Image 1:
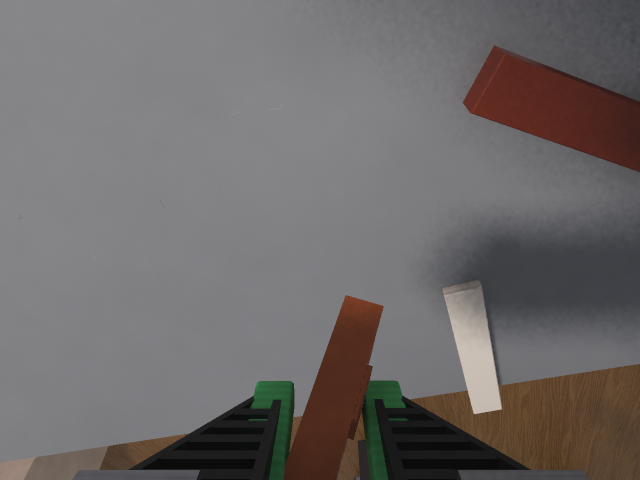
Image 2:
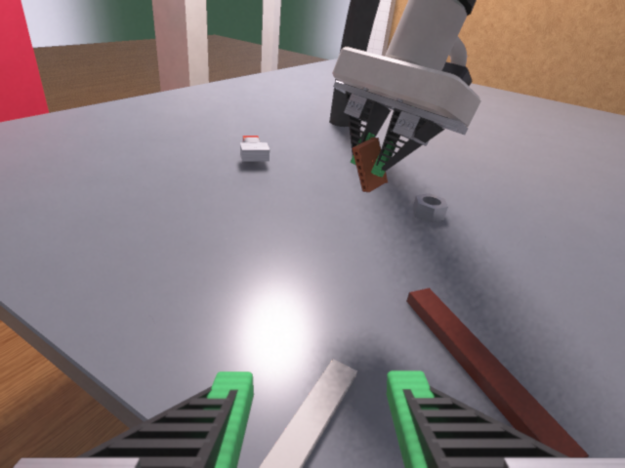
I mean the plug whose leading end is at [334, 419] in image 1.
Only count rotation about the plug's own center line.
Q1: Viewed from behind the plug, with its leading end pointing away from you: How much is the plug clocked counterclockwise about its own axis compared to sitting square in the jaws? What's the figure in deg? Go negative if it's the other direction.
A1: -19
